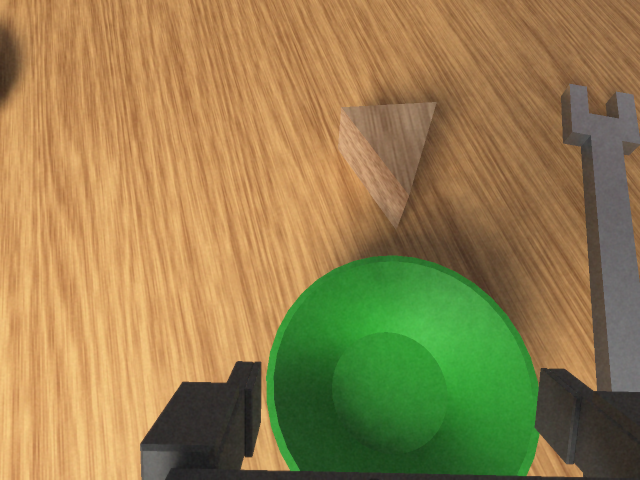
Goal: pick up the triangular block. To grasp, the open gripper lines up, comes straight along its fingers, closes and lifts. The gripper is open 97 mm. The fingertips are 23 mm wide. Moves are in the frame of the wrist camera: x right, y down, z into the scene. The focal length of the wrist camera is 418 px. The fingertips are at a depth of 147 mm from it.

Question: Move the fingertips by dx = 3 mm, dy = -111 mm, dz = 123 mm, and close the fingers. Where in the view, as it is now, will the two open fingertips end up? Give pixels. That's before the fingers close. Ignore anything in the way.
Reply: [292, 151] and [442, 154]

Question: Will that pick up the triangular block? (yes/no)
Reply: yes
